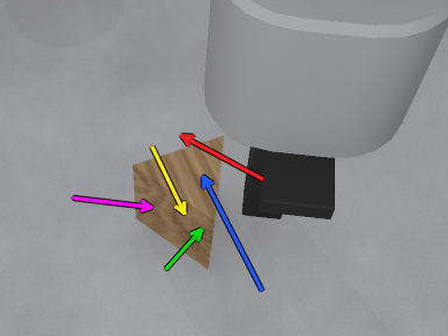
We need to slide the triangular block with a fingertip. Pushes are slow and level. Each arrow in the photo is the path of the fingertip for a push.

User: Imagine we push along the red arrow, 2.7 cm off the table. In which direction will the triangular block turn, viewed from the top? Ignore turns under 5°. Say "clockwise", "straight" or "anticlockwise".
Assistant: anticlockwise

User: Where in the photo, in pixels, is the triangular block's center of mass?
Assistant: [188, 200]

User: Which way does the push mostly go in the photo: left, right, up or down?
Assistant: left

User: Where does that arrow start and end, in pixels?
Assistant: From [262, 178] to [182, 136]
